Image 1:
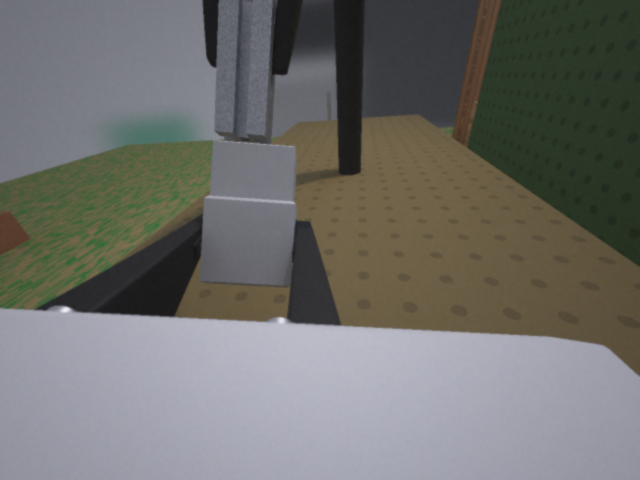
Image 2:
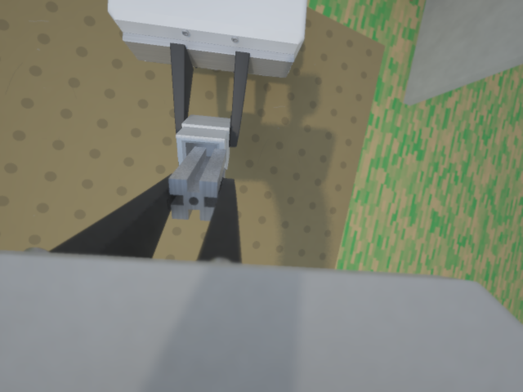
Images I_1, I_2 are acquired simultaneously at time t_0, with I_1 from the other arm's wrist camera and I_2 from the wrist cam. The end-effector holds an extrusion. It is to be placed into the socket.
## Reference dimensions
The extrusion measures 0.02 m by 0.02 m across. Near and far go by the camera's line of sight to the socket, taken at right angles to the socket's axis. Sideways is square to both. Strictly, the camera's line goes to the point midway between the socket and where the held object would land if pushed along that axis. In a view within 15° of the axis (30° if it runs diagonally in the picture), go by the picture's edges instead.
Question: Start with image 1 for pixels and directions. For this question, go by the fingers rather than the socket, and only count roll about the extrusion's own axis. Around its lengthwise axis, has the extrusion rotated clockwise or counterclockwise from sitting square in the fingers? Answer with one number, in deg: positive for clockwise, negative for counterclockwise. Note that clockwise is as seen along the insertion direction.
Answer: 0
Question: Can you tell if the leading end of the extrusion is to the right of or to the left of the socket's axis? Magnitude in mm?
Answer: left, 7 mm
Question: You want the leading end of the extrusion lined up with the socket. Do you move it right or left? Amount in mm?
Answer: right, 7 mm
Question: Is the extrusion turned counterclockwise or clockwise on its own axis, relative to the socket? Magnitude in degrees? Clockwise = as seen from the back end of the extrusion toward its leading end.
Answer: 0 degrees
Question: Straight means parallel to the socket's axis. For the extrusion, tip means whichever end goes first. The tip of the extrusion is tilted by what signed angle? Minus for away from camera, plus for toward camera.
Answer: -5°
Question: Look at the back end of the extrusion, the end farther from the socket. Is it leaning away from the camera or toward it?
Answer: Toward it
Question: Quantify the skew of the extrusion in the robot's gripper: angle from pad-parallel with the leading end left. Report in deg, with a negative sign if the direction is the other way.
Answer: -1
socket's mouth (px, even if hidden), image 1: (260, 154)
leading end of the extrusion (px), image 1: (245, 139)
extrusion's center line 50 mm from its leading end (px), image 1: (251, 15)
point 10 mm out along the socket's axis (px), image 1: (262, 131)
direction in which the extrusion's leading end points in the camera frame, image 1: [-0.08, 0.99, 0.11]
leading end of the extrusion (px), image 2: (210, 162)
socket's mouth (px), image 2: (201, 159)
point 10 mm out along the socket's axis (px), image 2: (198, 165)
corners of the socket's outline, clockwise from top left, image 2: (184, 143), (216, 146), (216, 173), (186, 171)
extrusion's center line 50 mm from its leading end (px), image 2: (194, 199)
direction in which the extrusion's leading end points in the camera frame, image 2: [-0.04, -0.45, 0.89]
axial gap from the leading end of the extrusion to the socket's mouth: 6 mm
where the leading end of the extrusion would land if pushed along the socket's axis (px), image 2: (211, 159)
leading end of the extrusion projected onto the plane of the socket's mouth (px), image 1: (244, 153)
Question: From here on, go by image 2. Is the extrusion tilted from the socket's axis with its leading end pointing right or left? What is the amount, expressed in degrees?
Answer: right, 2 degrees
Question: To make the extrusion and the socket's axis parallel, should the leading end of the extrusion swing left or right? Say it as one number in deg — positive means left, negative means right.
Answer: 2
